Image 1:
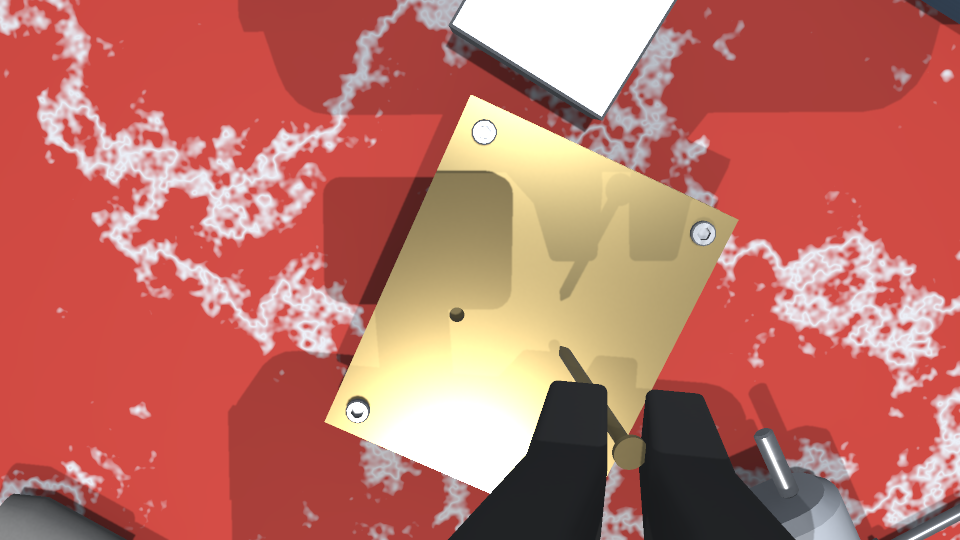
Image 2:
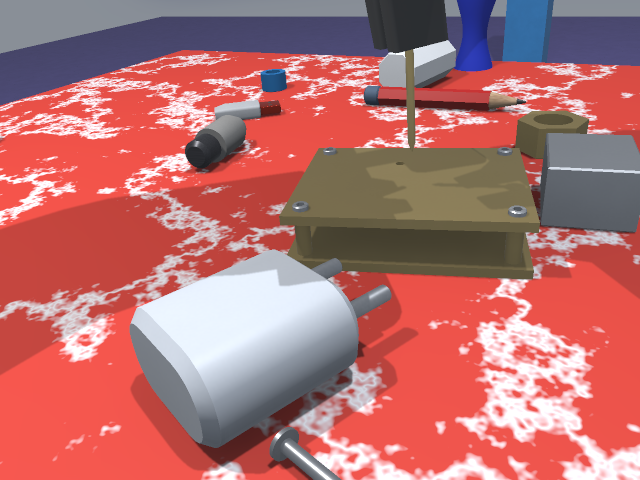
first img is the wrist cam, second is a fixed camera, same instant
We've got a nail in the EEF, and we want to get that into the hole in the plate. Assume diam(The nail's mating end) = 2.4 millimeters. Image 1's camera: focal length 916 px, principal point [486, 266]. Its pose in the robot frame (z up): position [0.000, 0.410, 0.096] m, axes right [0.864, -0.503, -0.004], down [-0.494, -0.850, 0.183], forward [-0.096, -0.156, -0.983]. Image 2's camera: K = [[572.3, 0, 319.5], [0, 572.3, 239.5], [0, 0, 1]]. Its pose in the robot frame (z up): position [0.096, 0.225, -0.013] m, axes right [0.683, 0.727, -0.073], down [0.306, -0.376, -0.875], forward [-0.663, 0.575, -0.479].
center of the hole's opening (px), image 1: [456, 314]
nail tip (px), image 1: [560, 346]
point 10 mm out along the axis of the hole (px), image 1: [455, 326]
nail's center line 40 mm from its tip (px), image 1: [620, 437]
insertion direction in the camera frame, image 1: [0.00, -0.18, 0.98]
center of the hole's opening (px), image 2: [400, 163]
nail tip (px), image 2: [411, 151]
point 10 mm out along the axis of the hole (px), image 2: [399, 136]
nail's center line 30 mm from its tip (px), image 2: [409, 59]
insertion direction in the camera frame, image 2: [0.07, 0.87, 0.48]
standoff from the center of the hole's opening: 12 mm
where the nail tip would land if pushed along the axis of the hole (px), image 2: [411, 186]
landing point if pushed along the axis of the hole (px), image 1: [556, 331]

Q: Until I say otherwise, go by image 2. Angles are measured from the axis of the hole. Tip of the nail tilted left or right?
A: Right

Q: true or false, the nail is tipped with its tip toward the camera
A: false

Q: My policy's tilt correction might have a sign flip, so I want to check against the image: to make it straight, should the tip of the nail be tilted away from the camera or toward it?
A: The tip should be tilted toward the camera.

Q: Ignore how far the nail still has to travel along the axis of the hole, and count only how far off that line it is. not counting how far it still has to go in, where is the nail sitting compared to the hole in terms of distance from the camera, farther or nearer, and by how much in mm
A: nearer, 21 mm

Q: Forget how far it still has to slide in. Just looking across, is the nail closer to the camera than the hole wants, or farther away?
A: closer
